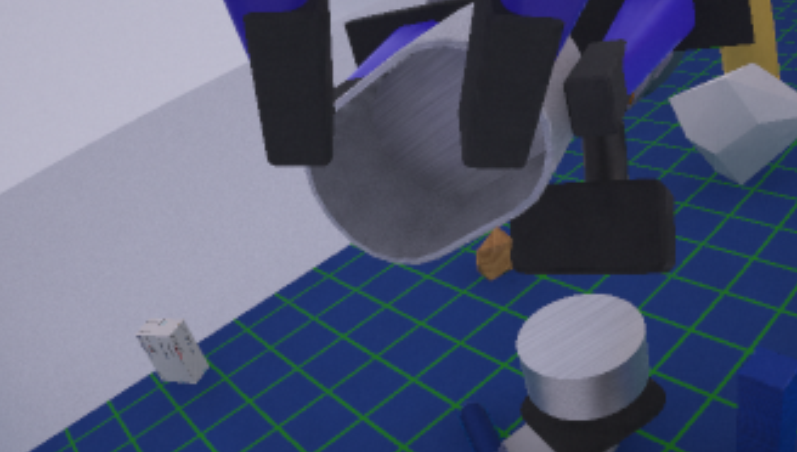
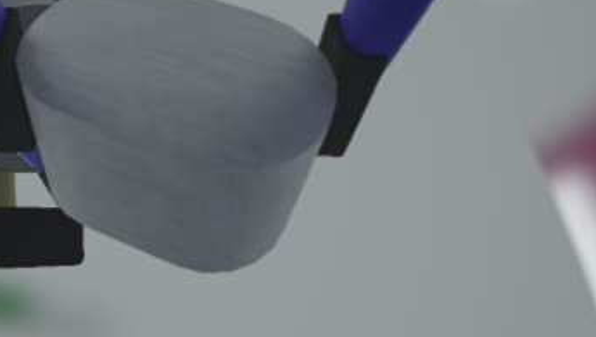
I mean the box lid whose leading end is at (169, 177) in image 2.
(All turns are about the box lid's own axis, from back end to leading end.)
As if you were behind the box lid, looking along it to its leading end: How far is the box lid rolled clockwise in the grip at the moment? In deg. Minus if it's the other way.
25.1
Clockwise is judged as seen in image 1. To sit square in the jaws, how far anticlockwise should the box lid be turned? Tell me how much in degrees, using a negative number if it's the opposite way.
-25.1
